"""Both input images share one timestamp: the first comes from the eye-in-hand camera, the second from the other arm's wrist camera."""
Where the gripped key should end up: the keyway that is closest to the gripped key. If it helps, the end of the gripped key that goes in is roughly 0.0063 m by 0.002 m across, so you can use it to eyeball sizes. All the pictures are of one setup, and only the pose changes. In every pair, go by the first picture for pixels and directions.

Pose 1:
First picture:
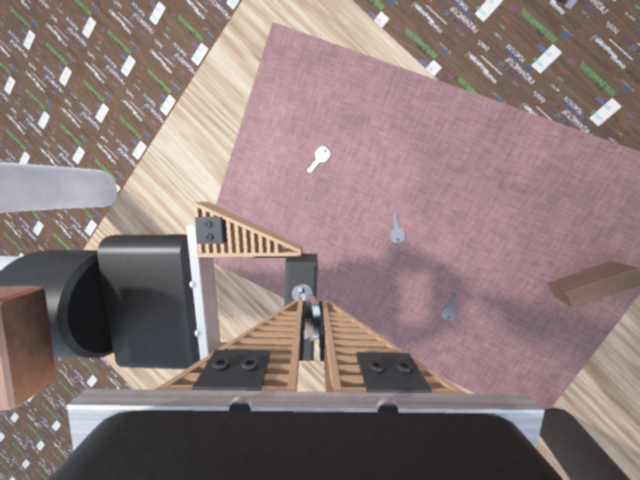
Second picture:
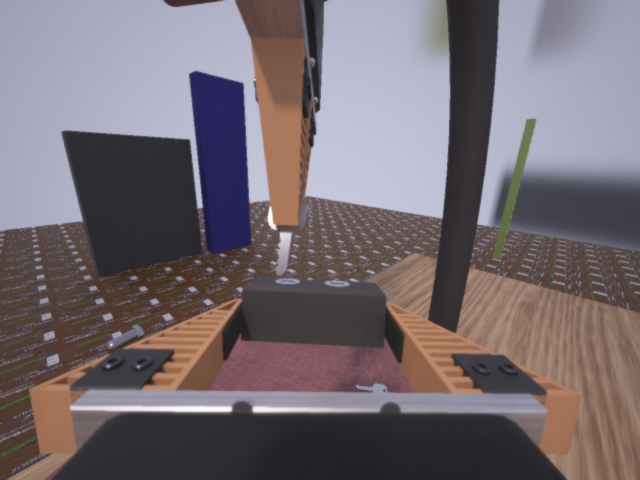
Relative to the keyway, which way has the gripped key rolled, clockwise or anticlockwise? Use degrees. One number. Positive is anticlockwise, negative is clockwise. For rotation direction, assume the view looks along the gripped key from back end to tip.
0.0

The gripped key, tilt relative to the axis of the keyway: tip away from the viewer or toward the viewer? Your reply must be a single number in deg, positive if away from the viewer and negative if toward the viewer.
-3.1

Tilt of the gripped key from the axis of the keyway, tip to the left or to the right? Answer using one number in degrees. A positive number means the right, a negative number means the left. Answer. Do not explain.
-14.4

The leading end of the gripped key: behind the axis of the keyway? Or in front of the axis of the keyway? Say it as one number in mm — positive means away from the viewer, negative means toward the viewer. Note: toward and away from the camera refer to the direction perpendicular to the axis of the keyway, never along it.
-3.7
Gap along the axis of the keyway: 3.1 mm

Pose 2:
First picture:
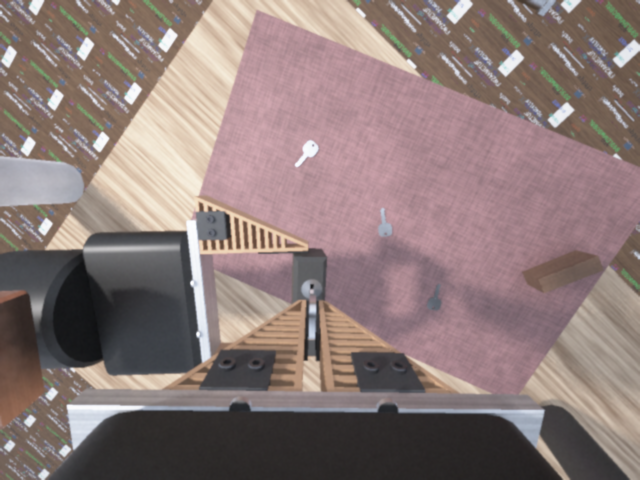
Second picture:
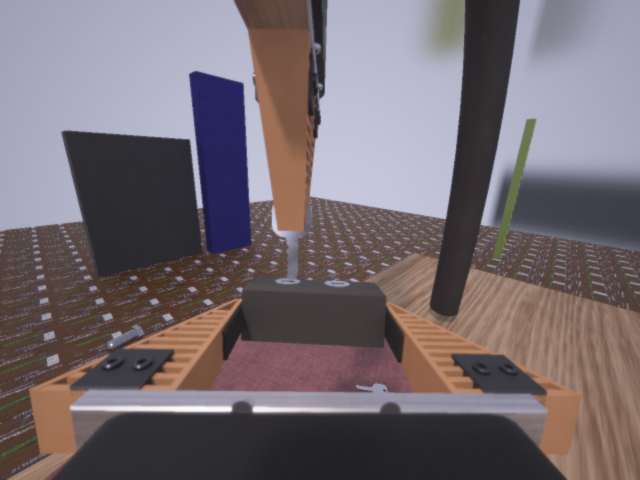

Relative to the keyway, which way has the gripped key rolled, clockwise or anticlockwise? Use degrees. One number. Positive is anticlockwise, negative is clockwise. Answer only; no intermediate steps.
0.0

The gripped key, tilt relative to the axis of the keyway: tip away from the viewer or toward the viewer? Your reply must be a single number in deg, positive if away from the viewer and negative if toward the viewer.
+2.2

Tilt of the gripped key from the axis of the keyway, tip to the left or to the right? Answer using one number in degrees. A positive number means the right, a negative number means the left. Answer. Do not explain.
+5.3

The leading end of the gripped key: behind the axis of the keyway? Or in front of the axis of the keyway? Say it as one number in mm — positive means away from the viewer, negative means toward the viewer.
+1.8
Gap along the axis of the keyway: 0.5 mm

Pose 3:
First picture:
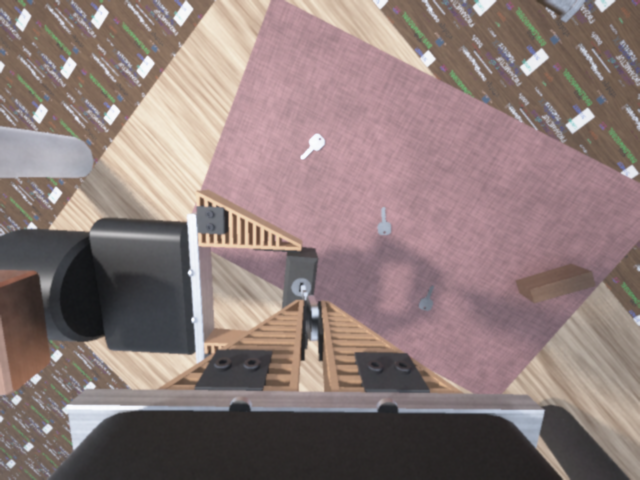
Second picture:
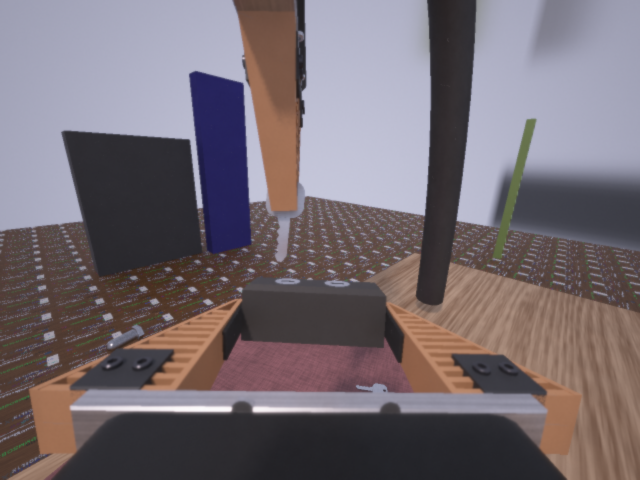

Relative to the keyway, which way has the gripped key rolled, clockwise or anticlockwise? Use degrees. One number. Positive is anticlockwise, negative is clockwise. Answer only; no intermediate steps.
+4.0

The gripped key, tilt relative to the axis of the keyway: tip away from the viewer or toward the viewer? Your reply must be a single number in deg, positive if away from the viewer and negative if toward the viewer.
-3.7

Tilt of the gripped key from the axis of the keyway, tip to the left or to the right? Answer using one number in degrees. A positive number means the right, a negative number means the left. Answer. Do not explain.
-5.7

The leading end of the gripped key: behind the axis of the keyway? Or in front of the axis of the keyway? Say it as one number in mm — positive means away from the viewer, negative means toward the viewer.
-4.3
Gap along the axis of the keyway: 9.7 mm

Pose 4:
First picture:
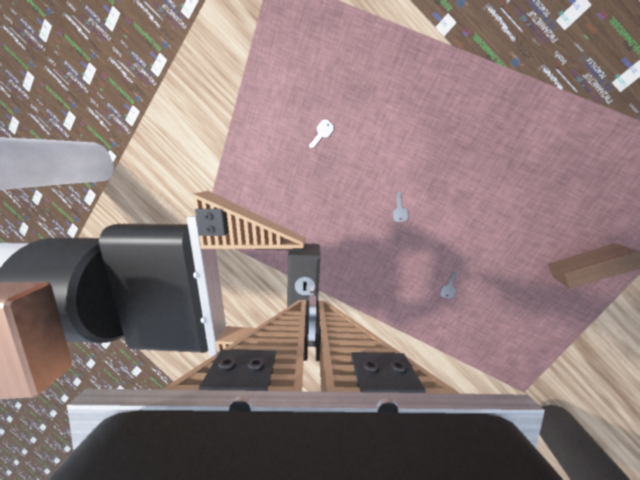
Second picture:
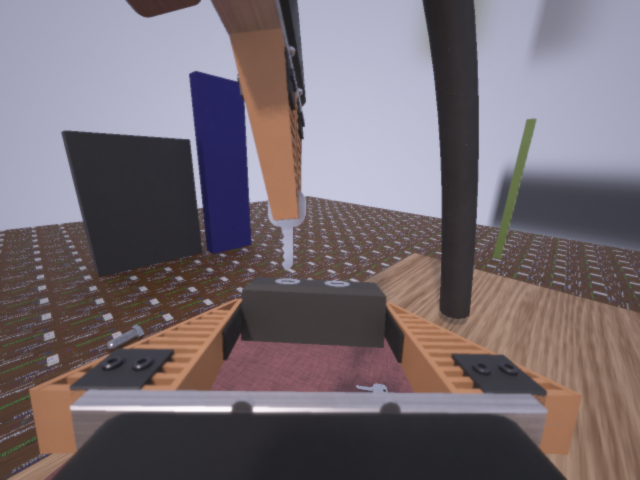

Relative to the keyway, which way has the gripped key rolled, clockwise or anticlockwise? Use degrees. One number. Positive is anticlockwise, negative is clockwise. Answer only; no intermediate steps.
0.0

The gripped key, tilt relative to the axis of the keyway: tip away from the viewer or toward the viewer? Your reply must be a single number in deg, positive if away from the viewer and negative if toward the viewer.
+2.1

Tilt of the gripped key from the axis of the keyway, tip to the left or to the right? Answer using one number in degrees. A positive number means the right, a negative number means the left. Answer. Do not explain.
-0.4

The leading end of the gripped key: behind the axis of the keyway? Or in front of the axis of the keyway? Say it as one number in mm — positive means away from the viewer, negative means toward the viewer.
-1.0
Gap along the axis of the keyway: 5.1 mm
